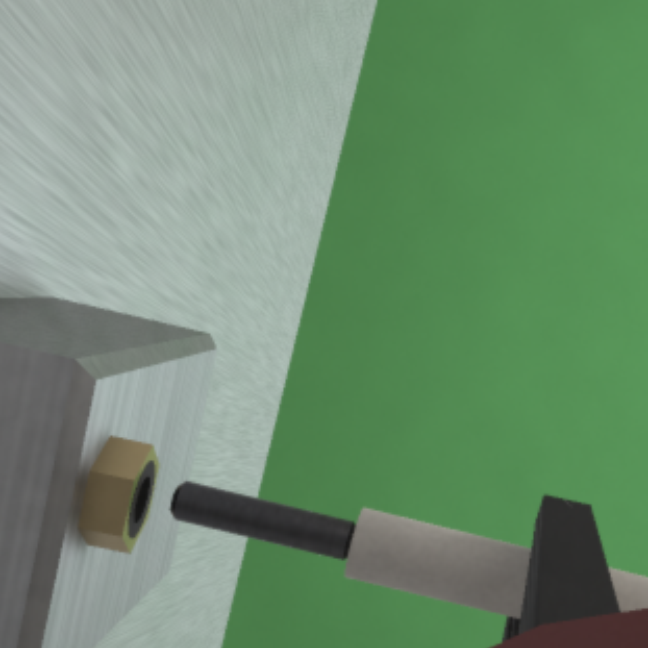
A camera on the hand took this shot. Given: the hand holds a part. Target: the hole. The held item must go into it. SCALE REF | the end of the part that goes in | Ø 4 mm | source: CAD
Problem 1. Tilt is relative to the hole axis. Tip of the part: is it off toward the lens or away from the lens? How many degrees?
Away from the lens, 2.9°
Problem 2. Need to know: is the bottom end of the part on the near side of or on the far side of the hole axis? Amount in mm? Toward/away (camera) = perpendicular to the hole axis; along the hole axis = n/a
0 mm
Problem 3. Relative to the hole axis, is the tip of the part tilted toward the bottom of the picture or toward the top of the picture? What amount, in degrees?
up, 1.7°
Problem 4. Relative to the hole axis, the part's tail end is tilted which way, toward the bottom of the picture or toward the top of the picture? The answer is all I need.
down
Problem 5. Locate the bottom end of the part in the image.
[175, 498]
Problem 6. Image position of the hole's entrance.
[141, 499]
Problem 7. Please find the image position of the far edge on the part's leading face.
[178, 499]
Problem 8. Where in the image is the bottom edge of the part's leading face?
[171, 512]
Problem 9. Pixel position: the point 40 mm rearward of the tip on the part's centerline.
[566, 593]
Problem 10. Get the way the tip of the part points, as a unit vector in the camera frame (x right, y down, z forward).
[-0.97, -0.25, -0.09]
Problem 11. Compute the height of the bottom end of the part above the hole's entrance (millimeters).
3 mm
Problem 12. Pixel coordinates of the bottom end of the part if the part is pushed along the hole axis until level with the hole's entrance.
[143, 492]
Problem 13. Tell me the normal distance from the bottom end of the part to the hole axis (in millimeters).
1 mm
